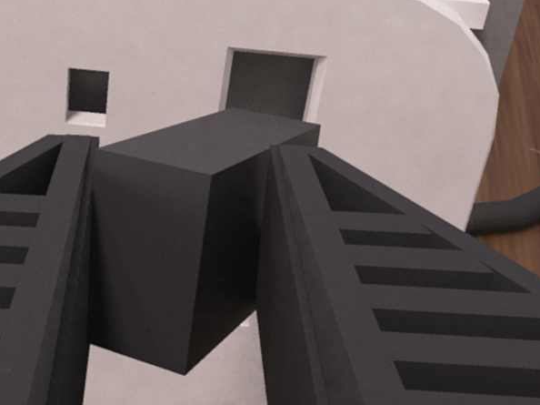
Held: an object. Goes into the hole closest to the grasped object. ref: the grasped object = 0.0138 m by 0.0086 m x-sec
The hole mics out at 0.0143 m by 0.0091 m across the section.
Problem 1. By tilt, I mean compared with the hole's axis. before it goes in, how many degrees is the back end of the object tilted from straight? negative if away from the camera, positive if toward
+27°
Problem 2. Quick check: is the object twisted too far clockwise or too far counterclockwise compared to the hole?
counterclockwise
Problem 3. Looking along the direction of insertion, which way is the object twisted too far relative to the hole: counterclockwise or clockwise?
counterclockwise
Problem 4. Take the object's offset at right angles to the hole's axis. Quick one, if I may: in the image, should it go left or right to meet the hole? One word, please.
right
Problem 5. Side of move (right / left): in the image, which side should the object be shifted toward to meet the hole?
Right
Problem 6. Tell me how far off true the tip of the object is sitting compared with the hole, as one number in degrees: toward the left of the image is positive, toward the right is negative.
-18°
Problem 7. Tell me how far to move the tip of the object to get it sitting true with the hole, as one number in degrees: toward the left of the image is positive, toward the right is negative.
18°
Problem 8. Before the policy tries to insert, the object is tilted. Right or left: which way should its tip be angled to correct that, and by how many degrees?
Left, 18 degrees
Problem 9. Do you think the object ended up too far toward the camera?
Yes
